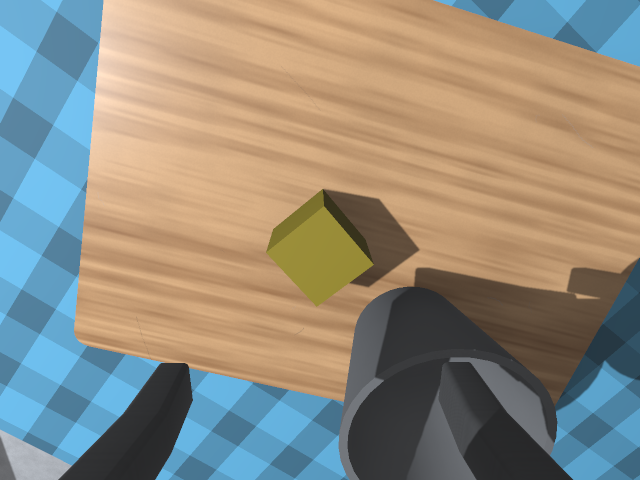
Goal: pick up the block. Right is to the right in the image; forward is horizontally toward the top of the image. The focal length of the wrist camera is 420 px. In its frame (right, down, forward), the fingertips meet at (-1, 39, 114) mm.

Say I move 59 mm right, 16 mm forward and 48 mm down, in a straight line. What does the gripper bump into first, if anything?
Nothing
